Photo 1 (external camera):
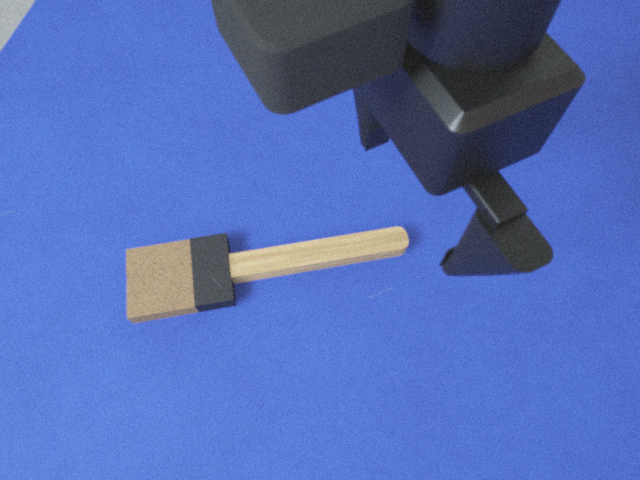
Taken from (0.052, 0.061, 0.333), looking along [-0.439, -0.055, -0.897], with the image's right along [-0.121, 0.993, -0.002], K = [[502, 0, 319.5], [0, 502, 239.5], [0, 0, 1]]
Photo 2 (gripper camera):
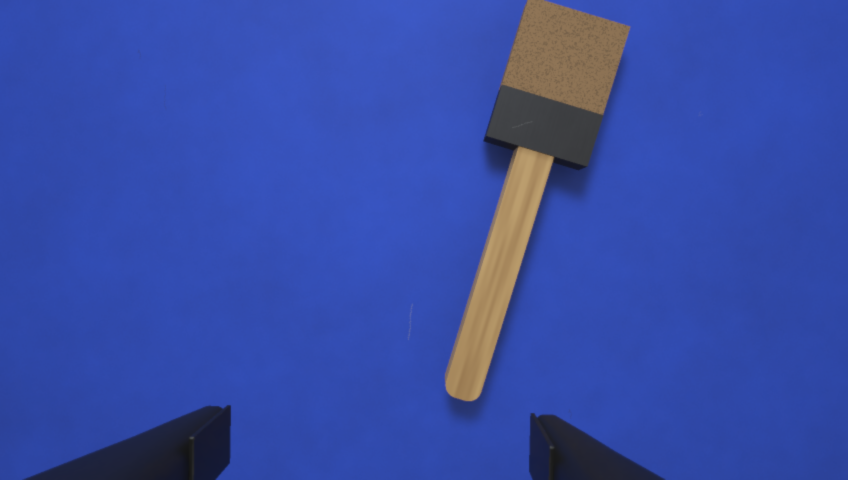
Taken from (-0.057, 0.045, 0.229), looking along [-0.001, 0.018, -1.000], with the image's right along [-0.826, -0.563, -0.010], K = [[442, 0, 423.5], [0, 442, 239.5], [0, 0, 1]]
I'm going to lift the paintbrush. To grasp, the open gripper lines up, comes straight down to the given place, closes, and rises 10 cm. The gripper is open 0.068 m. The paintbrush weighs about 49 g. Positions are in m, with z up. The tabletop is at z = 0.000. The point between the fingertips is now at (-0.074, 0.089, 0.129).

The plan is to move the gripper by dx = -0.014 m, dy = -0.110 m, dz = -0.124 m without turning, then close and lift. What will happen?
It's held firmly, and lifts cleanly.

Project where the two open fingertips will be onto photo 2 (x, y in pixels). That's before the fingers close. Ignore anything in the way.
(484, 160) and (619, 163)

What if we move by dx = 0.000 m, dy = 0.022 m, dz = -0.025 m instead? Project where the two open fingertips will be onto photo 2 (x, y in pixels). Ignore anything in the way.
(227, 454) and (464, 461)

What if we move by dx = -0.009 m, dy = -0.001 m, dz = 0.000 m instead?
(266, 454) and (565, 462)
